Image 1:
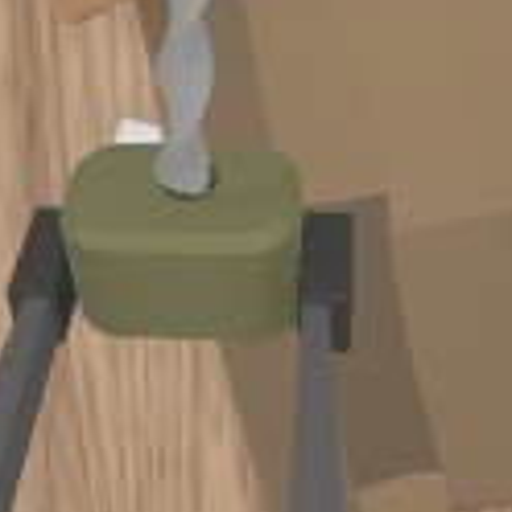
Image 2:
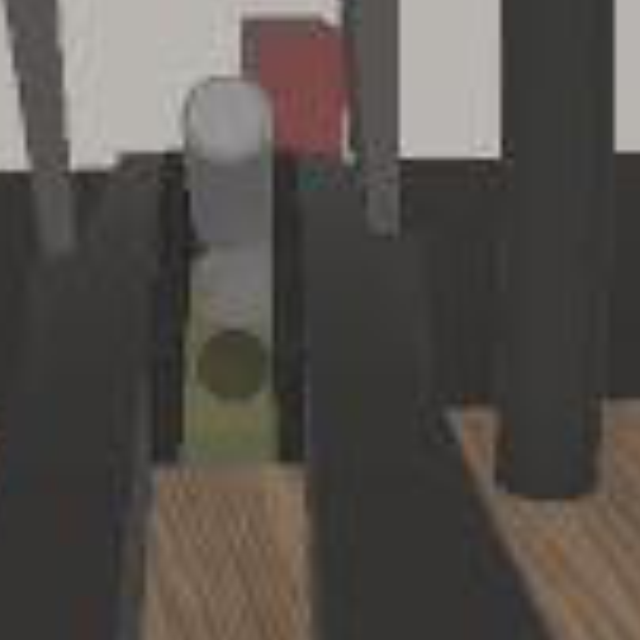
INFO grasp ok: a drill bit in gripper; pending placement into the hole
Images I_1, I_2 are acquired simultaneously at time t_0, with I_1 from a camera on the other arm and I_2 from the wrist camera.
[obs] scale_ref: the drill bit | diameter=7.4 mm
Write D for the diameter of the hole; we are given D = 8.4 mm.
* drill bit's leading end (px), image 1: (180, 182)
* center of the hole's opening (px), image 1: (189, 179)
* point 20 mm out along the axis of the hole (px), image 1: (175, 68)
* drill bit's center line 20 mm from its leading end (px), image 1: (182, 75)
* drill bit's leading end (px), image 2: (236, 310)
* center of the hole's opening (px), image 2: (234, 365)
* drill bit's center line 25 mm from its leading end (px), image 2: (233, 250)
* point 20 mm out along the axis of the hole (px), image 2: (257, 336)
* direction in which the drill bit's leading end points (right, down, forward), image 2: [0.01, 0.26, 0.97]
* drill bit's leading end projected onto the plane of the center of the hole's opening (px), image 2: (231, 317)
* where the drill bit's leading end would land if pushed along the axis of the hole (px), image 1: (184, 206)
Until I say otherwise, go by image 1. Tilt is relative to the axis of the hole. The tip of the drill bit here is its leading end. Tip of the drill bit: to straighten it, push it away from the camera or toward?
Toward
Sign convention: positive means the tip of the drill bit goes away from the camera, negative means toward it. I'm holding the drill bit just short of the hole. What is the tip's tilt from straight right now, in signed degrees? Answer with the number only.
6
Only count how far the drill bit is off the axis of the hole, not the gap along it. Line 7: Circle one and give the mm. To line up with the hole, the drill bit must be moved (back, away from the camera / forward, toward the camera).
Back, away from the camera, 5 mm
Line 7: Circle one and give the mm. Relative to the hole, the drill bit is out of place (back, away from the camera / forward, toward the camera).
Forward, toward the camera, 5 mm
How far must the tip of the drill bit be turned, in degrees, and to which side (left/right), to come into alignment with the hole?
6 degrees, right
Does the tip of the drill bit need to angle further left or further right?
Further right
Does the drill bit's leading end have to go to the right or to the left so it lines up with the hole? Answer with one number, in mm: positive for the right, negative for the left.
1
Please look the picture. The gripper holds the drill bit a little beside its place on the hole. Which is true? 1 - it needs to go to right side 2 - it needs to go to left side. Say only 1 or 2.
1
